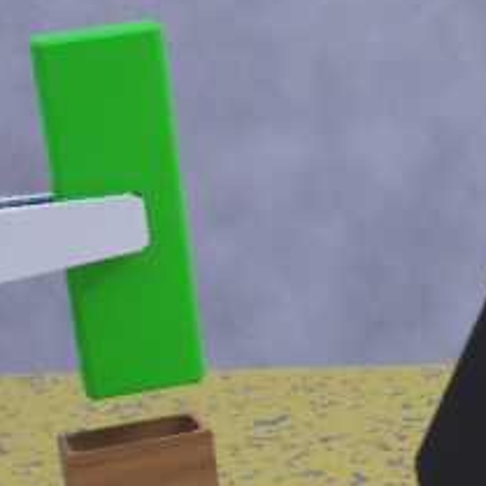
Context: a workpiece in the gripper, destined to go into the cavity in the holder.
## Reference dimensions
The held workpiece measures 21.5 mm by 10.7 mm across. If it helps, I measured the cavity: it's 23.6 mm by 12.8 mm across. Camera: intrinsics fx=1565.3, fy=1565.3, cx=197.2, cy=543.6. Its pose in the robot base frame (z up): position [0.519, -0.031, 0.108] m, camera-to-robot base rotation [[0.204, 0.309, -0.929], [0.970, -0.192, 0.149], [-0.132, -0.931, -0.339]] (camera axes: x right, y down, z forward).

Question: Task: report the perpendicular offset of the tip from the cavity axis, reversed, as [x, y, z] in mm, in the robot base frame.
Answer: [1.9, -3.6, 0.0]

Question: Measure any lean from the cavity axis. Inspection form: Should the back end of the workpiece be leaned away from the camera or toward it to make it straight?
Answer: The back end should be leaned 5° away from the camera.

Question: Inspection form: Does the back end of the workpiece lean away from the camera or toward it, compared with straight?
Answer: The back end leans 5° toward the camera.

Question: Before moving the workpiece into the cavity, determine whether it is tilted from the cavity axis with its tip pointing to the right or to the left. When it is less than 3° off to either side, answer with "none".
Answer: none

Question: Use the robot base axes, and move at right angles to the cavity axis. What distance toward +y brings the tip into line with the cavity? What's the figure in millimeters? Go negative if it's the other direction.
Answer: -4

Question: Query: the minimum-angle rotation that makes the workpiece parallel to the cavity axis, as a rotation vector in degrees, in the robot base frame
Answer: [0, -5, 0]

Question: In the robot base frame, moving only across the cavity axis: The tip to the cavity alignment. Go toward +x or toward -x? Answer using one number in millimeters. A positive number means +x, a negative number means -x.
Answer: 2

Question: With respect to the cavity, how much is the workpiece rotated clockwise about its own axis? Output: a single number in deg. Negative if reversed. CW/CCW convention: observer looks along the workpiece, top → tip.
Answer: 2
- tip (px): (143, 383)
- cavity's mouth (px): (132, 432)
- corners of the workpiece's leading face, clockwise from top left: (85, 384), (194, 366), (203, 381), (91, 400)
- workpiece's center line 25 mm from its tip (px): (124, 246)
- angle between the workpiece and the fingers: 90°
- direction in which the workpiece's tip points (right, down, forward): [0.12, 0.90, 0.41]

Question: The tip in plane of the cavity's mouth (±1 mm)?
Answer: no
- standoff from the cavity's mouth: 8 mm
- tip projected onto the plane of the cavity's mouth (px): (150, 426)
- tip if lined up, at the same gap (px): (126, 388)
